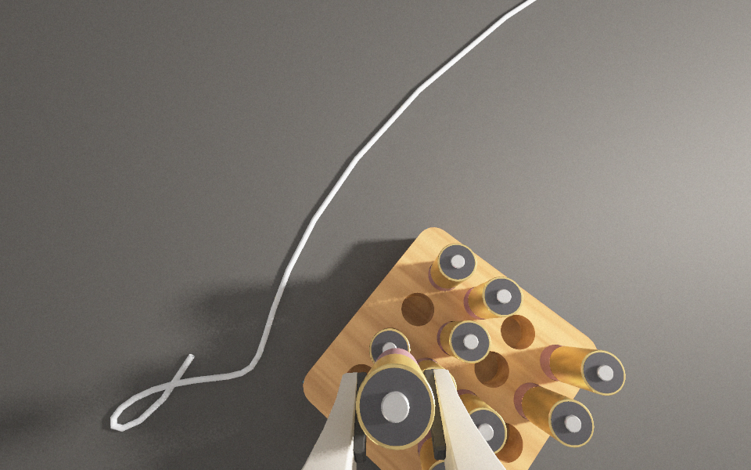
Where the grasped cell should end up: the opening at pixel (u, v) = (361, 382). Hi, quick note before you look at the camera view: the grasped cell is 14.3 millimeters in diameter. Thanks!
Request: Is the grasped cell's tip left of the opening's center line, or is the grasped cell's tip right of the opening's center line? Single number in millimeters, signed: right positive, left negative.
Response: +14.7

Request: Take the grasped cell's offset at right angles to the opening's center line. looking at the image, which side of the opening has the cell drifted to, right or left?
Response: right

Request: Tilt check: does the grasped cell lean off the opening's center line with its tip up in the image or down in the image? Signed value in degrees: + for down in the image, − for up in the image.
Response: 0

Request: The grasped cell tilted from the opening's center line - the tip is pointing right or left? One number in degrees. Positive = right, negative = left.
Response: +1

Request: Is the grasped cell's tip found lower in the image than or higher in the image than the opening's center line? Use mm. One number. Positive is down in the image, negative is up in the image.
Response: -9.3

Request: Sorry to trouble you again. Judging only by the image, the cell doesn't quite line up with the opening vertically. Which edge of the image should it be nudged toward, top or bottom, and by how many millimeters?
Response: Bottom, 9.3 mm

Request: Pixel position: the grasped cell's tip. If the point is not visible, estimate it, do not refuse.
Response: (396, 371)

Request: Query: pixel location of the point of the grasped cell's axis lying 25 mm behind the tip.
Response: (395, 383)

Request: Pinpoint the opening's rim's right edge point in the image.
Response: (378, 382)

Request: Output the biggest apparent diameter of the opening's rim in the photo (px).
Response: 37

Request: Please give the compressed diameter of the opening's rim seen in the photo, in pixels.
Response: 34

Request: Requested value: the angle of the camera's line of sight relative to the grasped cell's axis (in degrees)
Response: 7

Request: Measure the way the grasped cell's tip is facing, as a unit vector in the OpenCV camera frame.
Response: [0.06, 0.26, 0.96]

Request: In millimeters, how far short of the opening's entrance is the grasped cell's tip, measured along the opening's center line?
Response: Can't tell exactly from nearly end-on: probably 35 to 52 mm. A side view would settle it.

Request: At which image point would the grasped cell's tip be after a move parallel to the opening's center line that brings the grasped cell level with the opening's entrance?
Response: (395, 359)
